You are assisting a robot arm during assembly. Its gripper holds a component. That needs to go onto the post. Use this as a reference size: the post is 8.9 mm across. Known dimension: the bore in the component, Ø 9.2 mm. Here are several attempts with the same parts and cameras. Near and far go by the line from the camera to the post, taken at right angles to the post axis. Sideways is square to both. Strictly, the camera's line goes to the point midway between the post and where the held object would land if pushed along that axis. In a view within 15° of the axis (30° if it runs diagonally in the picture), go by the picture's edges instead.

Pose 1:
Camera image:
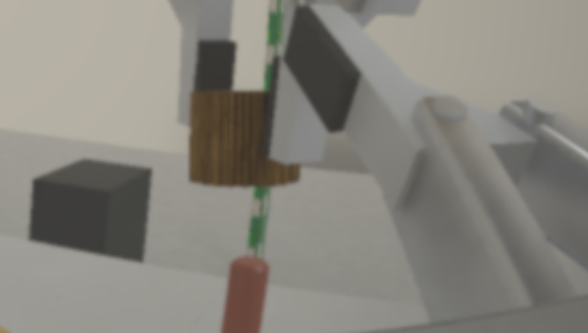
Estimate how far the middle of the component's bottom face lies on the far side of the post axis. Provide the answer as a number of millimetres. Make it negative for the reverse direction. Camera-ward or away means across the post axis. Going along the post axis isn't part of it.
-5
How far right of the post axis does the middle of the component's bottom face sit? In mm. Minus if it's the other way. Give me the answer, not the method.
-3

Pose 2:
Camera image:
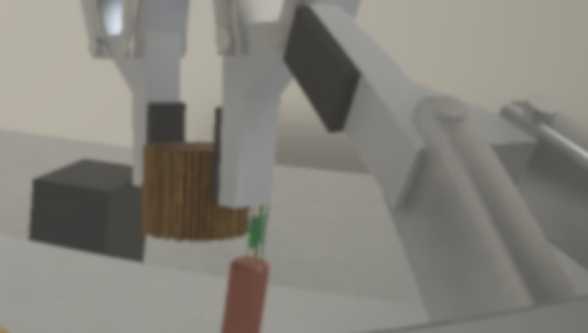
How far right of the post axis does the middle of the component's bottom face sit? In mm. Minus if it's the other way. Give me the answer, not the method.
-13

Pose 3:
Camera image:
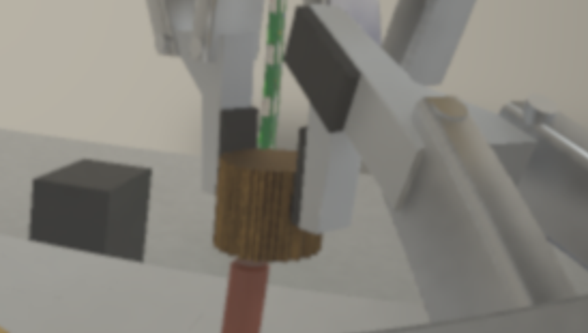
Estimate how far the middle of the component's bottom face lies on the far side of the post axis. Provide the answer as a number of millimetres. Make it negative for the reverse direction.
-4
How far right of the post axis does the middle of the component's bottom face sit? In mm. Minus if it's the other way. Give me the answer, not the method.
3
